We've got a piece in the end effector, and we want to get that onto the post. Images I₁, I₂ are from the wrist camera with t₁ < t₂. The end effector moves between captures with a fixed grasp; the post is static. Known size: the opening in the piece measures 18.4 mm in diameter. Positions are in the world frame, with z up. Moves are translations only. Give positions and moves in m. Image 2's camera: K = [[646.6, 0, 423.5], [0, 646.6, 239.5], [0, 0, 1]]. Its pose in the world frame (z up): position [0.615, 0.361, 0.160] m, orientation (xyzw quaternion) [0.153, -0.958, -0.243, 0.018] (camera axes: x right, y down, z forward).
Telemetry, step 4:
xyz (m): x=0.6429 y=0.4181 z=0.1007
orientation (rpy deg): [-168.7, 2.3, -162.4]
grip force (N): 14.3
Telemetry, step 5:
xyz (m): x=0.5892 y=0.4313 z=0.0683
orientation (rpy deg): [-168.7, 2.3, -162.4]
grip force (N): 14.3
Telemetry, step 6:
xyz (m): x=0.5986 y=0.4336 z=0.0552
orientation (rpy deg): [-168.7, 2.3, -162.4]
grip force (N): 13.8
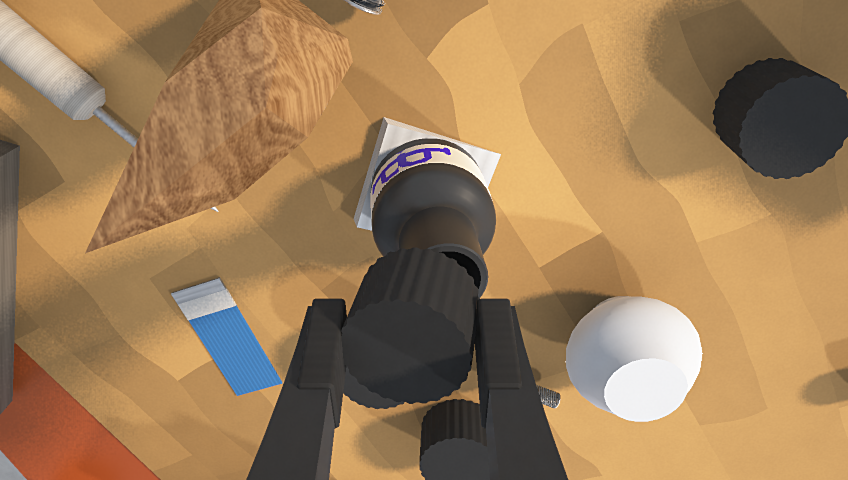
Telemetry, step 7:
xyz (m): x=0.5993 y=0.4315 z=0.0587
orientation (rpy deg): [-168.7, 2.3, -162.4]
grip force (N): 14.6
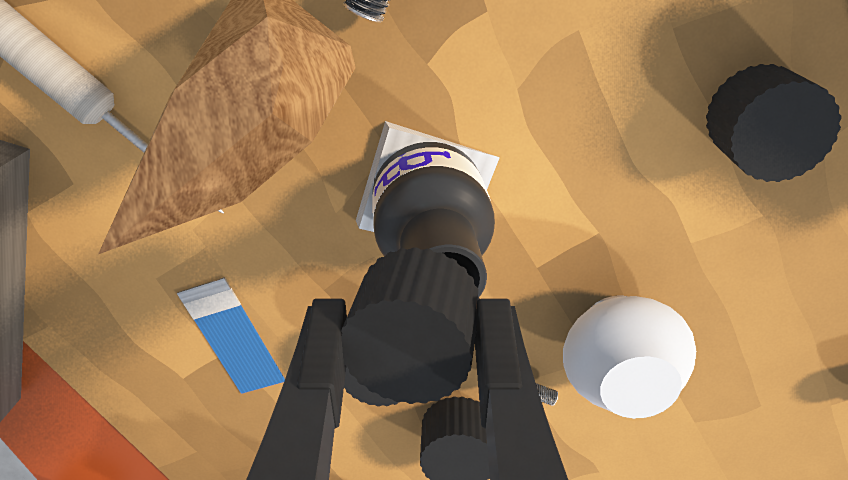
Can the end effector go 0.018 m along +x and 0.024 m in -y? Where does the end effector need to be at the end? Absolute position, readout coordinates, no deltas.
x=0.6173 y=0.4075 z=0.0587
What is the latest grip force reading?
14.6 N
